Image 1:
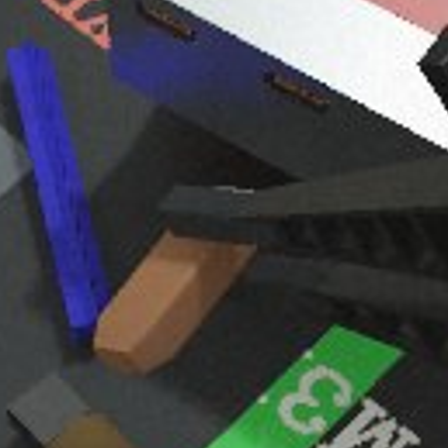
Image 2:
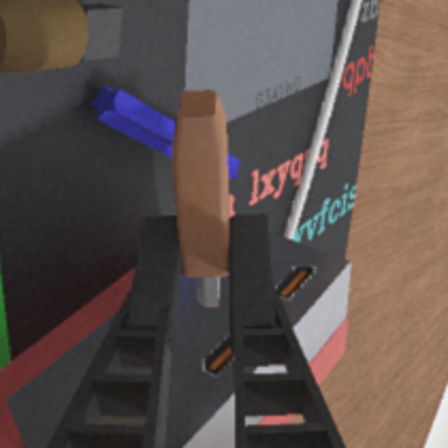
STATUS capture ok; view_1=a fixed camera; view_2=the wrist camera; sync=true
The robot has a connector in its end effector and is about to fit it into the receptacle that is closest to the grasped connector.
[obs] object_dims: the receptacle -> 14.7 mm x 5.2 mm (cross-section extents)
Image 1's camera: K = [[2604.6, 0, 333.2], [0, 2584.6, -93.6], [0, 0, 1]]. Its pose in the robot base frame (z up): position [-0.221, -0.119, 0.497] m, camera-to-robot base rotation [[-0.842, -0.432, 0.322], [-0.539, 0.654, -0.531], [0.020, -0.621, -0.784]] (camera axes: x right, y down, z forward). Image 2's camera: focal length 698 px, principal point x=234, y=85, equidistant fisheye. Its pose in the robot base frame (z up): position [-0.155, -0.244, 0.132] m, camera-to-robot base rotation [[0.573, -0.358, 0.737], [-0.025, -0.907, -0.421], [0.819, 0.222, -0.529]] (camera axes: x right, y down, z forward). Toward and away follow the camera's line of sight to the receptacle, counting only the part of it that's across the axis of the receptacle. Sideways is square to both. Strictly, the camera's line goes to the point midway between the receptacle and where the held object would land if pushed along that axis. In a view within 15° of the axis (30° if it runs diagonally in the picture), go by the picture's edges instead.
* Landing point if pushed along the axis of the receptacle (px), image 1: x=318, y=104
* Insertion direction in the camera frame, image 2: [0.03, 0.91, 0.42]

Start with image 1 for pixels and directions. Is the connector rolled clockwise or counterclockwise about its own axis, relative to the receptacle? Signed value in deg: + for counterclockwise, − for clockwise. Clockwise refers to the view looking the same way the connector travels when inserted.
35.4
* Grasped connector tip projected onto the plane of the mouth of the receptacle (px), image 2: x=214, y=367

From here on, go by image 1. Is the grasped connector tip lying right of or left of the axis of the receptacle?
Right
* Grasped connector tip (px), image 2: x=208, y=286
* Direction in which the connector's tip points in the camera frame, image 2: [0.03, 0.91, 0.42]
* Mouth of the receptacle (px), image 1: x=296, y=94
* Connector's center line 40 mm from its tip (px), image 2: x=199, y=120
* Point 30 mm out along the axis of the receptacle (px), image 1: x=212, y=199
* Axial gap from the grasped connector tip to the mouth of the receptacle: 26 mm
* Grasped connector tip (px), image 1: x=246, y=196
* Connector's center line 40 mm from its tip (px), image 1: x=128, y=346

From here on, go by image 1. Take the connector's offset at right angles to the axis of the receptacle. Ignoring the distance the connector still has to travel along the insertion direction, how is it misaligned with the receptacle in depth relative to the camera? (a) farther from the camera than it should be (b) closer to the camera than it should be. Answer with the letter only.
b
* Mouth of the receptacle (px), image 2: x=225, y=352
